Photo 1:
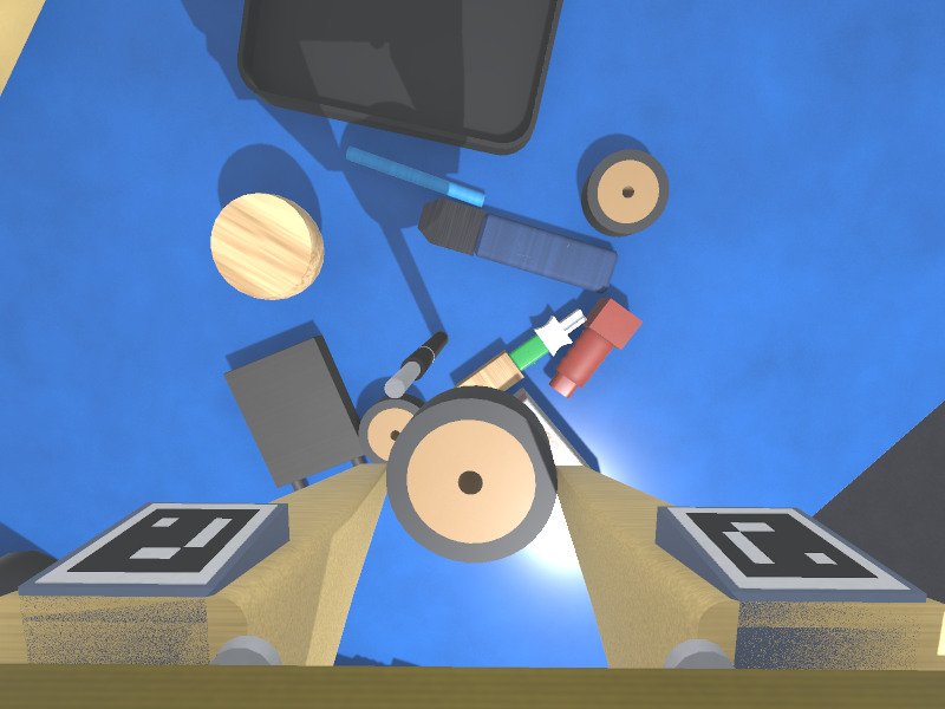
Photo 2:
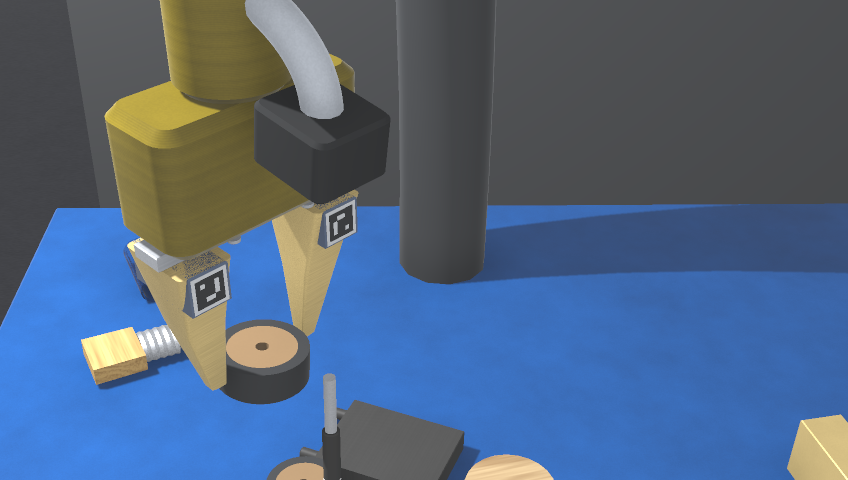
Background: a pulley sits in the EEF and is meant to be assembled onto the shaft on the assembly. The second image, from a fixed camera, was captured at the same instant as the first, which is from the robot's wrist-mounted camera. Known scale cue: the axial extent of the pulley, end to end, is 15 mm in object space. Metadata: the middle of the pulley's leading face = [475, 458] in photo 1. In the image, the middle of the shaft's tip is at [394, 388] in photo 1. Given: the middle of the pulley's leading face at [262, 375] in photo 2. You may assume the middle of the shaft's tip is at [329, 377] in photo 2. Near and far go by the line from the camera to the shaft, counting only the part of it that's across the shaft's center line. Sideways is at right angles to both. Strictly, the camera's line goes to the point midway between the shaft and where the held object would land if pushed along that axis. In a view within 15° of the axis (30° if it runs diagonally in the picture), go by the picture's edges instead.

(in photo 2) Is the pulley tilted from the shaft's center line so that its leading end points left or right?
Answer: Left

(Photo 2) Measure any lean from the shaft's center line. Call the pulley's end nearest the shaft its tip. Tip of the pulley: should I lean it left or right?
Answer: Right.

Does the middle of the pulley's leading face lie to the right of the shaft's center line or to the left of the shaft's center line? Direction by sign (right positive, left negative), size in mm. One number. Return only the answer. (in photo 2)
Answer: -27.5

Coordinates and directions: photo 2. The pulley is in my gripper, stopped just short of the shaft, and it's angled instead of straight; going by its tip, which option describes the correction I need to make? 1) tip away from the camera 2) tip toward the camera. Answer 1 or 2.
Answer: 1
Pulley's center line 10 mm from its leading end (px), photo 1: [472, 473]
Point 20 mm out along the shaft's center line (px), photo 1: [376, 407]
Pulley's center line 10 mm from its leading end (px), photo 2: [262, 356]
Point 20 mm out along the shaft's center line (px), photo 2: [328, 339]
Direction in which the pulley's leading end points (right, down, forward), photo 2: [-0.07, 0.86, 0.50]
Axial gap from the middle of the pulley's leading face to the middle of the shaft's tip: 2.6 mm
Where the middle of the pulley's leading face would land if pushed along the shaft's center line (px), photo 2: [262, 380]
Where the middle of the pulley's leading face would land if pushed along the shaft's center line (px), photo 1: [475, 455]

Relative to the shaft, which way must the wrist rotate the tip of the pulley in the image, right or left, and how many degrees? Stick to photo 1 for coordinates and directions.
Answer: Left, 3 degrees

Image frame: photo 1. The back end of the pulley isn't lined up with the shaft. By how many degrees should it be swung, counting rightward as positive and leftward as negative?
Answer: +3°

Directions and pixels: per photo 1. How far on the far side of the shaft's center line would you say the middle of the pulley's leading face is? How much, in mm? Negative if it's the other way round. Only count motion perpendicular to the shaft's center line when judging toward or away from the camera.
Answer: 9.2

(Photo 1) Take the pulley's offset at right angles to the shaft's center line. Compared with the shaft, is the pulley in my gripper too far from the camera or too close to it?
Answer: It's too far from the camera.
